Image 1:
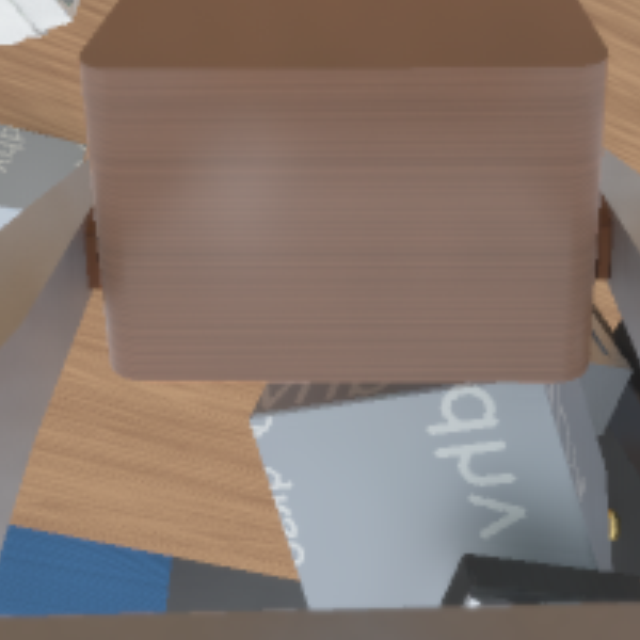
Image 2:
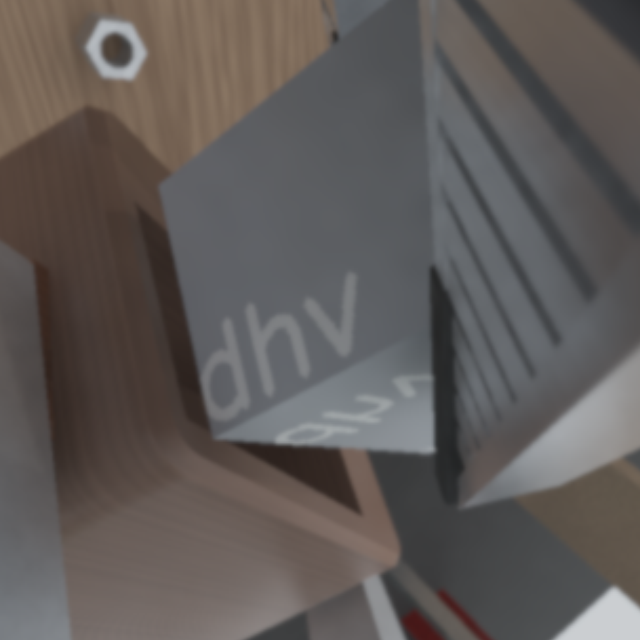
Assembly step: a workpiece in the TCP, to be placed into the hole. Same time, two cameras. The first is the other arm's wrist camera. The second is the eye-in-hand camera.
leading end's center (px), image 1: [405, 332]
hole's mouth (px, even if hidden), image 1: [390, 281]
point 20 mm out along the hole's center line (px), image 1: [391, 387]
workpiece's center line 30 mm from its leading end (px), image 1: [459, 506]
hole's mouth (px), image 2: [265, 381]
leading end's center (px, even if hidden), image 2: [314, 342]
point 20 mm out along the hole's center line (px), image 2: [386, 316]
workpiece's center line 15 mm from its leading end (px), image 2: [399, 295]
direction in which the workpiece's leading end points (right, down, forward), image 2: [-0.83, 0.35, 0.43]
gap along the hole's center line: 0.010 m
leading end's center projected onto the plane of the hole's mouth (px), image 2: [255, 374]
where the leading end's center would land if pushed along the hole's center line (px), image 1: [405, 281]
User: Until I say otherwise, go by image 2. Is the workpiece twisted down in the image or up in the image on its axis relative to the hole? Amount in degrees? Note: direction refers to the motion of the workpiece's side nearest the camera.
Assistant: down, 10°
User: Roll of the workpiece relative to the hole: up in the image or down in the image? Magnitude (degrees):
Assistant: down, 10°
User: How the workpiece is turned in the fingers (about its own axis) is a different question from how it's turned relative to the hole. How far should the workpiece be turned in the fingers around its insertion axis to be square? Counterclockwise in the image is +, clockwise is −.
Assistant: -22°
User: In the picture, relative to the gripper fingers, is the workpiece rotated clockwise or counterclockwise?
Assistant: It's rotated counterclockwise.
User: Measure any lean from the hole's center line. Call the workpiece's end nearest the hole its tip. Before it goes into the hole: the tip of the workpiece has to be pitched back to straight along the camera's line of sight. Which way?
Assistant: Toward the lens
